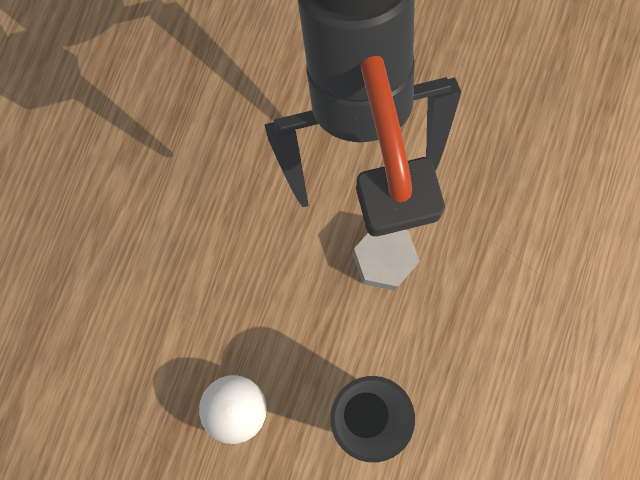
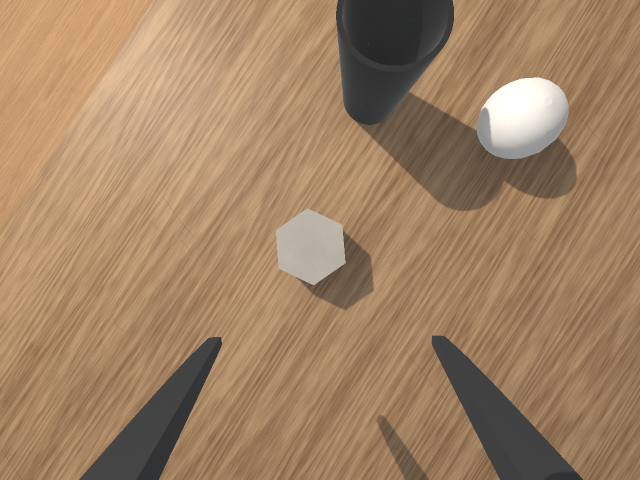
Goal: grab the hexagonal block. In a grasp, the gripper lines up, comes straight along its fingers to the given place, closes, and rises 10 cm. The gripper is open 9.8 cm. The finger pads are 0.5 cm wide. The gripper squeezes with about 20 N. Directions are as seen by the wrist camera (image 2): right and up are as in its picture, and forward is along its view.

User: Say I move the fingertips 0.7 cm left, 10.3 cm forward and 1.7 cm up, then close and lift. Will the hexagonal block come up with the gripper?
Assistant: No

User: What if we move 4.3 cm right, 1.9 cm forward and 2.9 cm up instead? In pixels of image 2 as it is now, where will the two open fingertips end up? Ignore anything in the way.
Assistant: (313, 274) and (499, 272)

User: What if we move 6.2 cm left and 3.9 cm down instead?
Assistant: (89, 423) and (297, 423)
